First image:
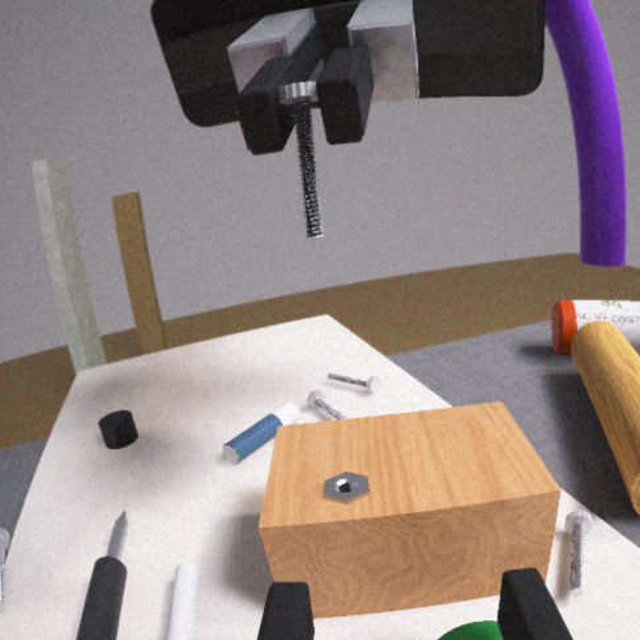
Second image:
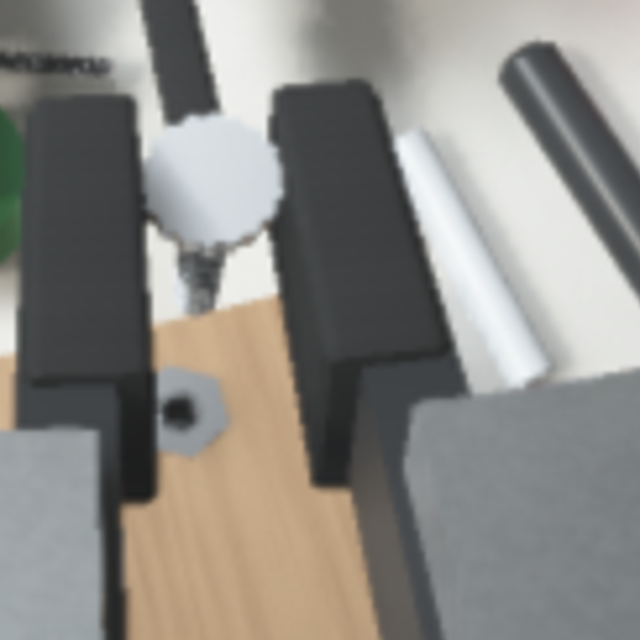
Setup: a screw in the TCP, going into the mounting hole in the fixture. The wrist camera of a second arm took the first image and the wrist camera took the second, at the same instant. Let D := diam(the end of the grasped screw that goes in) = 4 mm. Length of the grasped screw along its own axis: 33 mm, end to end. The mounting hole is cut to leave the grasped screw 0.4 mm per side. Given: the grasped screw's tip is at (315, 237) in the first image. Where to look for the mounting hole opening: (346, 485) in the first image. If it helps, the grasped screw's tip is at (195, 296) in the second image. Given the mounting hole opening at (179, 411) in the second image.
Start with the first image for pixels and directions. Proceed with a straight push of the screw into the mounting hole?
Yes. It's lined up and straight, so slide it straight in.
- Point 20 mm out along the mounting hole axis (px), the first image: (337, 418)
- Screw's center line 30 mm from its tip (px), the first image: (301, 99)
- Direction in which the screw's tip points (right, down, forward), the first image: [0.08, 0.91, 0.41]
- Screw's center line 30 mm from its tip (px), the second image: (210, 191)
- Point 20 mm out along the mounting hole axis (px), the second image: (183, 384)
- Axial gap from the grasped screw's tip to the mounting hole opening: 63.3 mm
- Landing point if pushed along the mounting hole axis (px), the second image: (179, 410)
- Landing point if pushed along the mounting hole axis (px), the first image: (346, 485)

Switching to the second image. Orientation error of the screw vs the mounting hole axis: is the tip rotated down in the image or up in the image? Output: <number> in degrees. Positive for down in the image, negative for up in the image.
0
